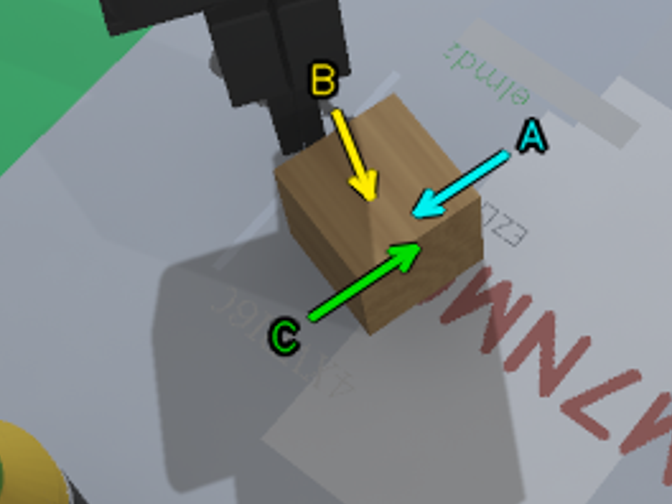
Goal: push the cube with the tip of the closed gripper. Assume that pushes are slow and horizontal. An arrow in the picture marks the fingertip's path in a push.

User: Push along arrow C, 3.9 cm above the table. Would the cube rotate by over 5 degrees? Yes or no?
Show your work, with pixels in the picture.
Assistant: The push goes from [312, 317] to [414, 248].
In the picture, it goes mostly right.
The center of mass is at [381, 215]. Projected to the push's height, it's at [377, 191].
The push's line passes below the center of mass.
Pushing right, below the center of mass, turns it counterclockwise.
Answer: Yes
